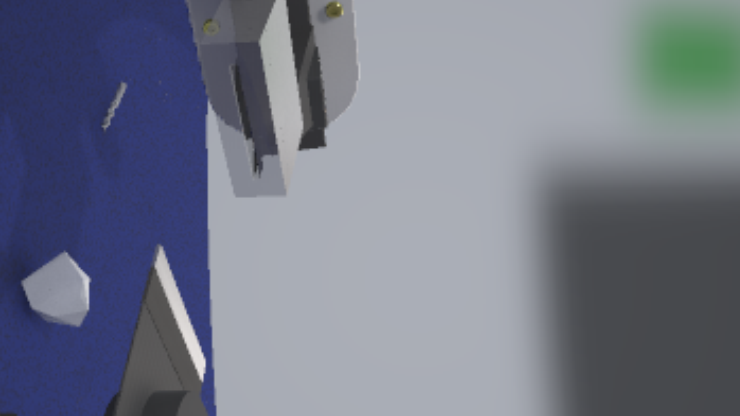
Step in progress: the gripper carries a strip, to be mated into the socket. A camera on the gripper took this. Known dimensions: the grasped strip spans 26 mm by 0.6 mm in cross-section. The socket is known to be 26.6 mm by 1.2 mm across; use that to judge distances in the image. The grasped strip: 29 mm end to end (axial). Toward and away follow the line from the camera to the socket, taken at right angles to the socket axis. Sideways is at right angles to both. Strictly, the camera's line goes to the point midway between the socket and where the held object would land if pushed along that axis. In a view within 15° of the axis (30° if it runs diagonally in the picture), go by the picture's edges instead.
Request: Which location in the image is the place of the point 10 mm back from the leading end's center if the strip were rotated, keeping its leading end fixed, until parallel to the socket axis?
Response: (167, 364)
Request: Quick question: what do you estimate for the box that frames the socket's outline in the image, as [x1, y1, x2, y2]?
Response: [230, 66, 259, 178]
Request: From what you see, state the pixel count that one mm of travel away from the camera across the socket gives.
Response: 4.1
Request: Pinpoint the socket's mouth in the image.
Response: (245, 125)
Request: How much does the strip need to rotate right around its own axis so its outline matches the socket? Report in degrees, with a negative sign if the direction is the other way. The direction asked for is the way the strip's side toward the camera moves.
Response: 0
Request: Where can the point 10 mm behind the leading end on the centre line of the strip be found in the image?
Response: (170, 363)
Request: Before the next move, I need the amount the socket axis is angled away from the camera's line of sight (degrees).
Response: 39
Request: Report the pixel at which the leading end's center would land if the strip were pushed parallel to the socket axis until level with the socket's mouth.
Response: (244, 113)
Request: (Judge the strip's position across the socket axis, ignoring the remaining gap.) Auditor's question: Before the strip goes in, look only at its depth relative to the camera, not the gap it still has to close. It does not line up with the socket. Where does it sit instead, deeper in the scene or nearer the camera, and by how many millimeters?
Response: Nearer the camera, 2.5 mm
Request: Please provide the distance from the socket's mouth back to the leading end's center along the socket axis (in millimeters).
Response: 47.3
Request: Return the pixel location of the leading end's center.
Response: (182, 308)
